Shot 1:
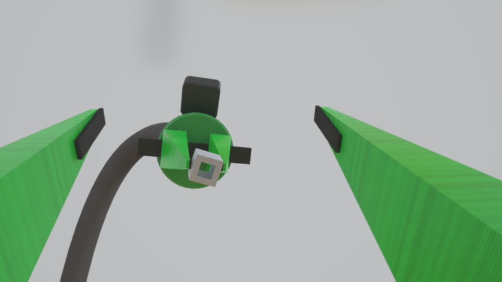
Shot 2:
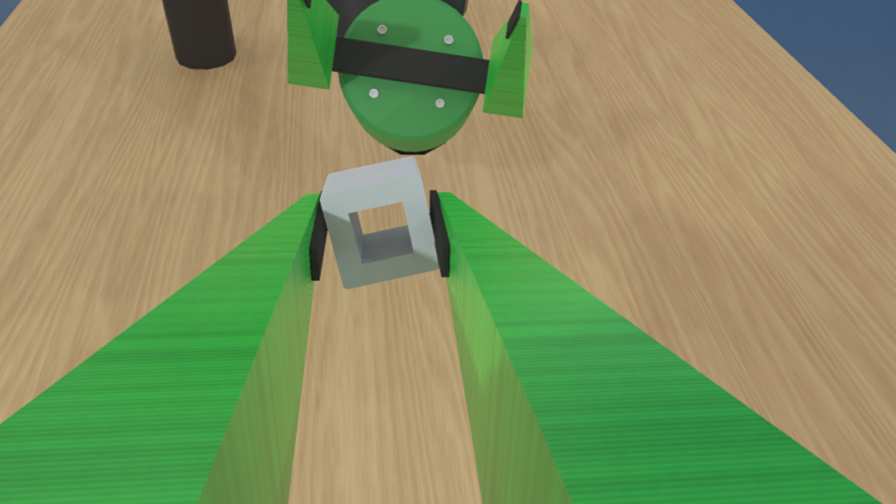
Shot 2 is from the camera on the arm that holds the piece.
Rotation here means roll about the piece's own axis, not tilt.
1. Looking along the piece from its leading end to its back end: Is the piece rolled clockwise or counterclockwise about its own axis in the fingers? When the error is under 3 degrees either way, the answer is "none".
clockwise
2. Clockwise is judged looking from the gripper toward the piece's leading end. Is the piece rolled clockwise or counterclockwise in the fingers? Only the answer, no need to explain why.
counterclockwise
